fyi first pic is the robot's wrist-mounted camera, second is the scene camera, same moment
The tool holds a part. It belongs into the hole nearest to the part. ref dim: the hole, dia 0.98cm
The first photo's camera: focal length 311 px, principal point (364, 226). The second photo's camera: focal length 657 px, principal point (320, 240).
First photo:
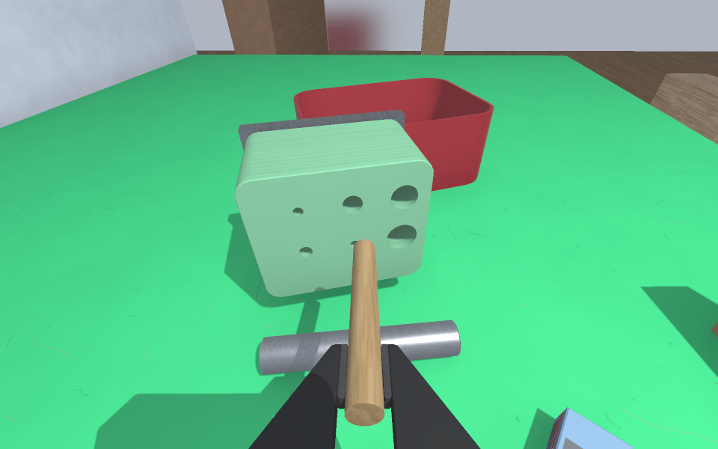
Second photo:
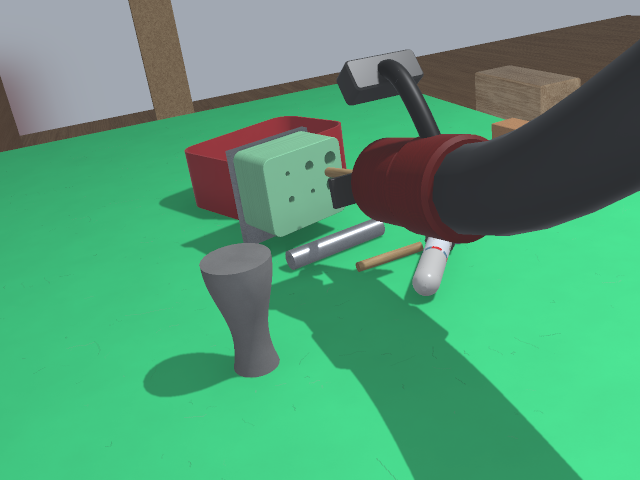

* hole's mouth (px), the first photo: (352, 204)
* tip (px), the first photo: (364, 248)
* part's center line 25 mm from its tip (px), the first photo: (364, 290)
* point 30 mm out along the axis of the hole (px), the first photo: (365, 246)
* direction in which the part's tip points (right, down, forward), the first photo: [0.00, -0.49, 0.87]
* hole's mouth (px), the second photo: (309, 165)
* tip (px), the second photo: (328, 172)
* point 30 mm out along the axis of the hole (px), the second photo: (329, 170)
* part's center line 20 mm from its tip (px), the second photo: (338, 173)
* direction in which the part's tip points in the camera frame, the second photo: [-0.43, -0.14, 0.89]
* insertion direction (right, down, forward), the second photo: [-0.62, -0.24, 0.75]
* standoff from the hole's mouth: 30.0 mm
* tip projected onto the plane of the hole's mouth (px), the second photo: (309, 166)
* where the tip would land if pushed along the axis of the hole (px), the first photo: (351, 206)

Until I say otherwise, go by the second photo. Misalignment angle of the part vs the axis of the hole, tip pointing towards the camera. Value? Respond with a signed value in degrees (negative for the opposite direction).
-15

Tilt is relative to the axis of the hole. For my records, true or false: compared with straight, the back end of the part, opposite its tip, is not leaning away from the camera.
True

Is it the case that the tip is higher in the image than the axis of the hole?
no

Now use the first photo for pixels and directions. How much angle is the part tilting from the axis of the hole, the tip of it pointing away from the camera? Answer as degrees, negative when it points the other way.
12

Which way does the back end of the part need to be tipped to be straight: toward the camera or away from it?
The back end needs to be tipped away from the camera.

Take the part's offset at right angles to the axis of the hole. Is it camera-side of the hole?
No.

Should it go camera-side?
Yes.
